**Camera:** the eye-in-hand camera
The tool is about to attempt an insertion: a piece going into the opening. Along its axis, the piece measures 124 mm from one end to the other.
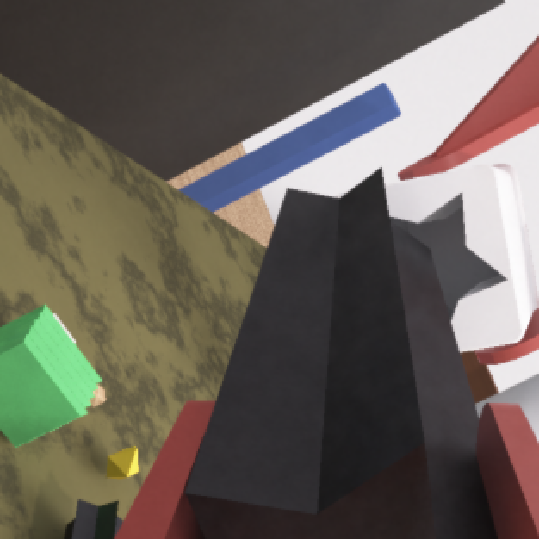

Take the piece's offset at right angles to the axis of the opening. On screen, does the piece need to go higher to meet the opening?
No
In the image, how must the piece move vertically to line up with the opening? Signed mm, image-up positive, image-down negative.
-5.3 mm
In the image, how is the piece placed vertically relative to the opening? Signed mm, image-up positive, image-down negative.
+5.3 mm
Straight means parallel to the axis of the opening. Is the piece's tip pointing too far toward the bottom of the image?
No
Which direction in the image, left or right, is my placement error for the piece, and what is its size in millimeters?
Left, 14.2 mm
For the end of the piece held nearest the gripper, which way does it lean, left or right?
right
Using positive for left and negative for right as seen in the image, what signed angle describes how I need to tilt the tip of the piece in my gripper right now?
-12°
